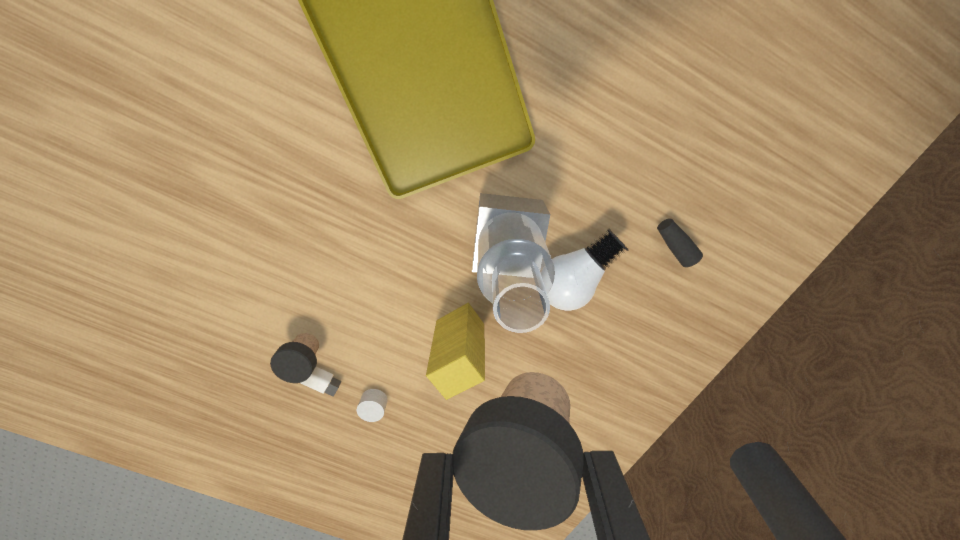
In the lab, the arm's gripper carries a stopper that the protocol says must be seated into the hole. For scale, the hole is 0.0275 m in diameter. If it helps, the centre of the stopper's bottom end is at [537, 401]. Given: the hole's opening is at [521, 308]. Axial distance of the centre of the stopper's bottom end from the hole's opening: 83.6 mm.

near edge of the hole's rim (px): [517, 287]
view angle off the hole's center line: 30 degrees
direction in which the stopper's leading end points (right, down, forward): [0.31, -0.30, 0.90]
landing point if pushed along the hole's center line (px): [519, 296]
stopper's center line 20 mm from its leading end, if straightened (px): [544, 443]
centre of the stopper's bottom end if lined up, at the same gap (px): [540, 417]

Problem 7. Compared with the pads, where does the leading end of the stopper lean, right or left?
right

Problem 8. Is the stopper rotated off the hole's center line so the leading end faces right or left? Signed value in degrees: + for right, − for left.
+16

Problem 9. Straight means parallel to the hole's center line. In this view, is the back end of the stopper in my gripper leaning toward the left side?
Yes

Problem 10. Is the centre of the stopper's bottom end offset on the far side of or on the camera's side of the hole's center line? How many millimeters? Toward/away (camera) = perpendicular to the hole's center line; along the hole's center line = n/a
7.9 mm to the camera's side

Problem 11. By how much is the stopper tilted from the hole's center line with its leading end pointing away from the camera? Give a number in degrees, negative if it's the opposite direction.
+9

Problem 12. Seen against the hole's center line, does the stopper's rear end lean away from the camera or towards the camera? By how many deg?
9 degrees towards
